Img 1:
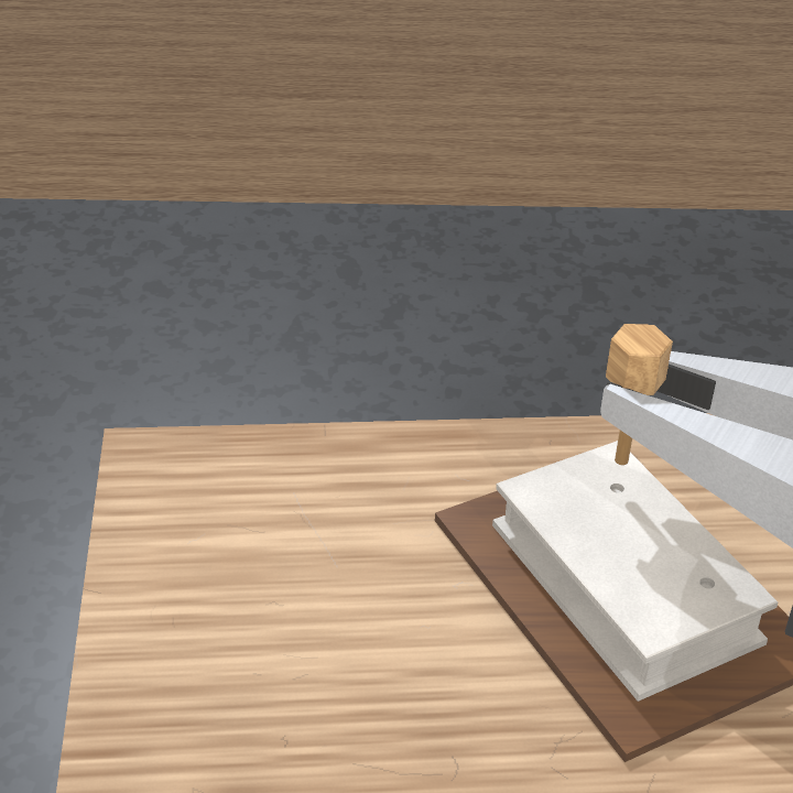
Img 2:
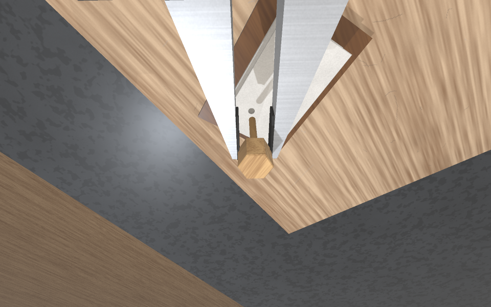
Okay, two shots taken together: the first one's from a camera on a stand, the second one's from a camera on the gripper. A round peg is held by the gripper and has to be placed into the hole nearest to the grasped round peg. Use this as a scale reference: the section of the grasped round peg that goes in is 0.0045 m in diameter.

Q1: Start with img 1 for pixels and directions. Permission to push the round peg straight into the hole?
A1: Yes. It's lined up and straight, so guide it straight in.
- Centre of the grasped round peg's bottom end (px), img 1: (621, 460)
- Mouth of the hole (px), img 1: (617, 488)
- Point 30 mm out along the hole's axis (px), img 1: (628, 419)
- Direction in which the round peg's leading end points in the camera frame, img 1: [-0.03, 0.78, 0.63]
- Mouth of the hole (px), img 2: (251, 111)
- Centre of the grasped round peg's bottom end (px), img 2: (252, 119)
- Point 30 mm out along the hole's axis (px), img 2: (253, 133)
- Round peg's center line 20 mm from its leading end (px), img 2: (253, 135)
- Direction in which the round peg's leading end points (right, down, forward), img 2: [-0.02, -0.60, 0.80]
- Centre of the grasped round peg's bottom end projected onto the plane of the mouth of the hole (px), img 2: (251, 111)
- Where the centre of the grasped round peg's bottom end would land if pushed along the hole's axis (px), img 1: (616, 488)
